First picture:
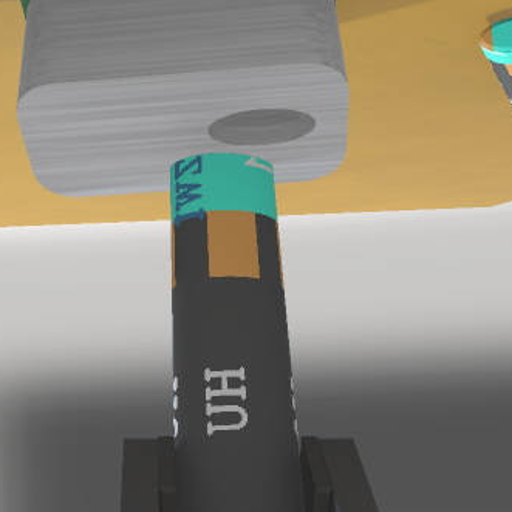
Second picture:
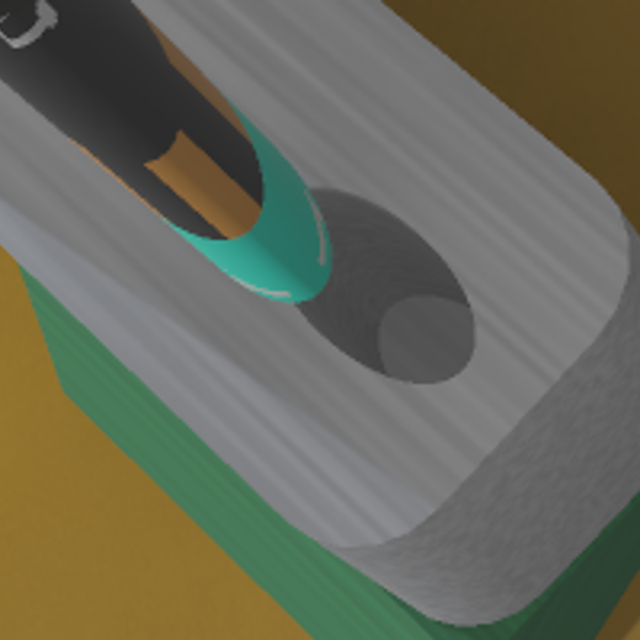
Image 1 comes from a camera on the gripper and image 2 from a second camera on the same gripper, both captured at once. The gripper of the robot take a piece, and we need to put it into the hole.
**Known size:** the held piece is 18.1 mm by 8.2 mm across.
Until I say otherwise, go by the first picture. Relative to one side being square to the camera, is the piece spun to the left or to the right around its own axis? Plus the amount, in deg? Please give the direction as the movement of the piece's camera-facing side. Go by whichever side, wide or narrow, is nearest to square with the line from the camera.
right, 5 degrees
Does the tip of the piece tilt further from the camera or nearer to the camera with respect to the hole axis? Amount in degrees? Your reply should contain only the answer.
0 degrees
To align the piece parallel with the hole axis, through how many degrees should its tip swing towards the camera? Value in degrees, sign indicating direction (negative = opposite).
0
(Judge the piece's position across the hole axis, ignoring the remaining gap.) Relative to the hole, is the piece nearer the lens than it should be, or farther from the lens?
Farther
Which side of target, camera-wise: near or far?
Far.
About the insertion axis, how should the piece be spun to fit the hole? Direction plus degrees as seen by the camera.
CCW 6°
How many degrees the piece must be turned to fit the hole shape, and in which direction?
6° counterclockwise
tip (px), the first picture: (221, 164)
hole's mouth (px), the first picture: (261, 127)
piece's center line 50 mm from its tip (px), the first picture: (234, 418)
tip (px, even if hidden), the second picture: (247, 207)
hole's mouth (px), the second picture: (369, 284)
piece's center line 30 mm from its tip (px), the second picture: (60, 33)
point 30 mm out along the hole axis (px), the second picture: (206, 124)
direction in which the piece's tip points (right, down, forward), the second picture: [0.46, 0.10, 0.88]
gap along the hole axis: 6.6 mm
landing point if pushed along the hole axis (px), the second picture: (281, 239)
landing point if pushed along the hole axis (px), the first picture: (219, 137)
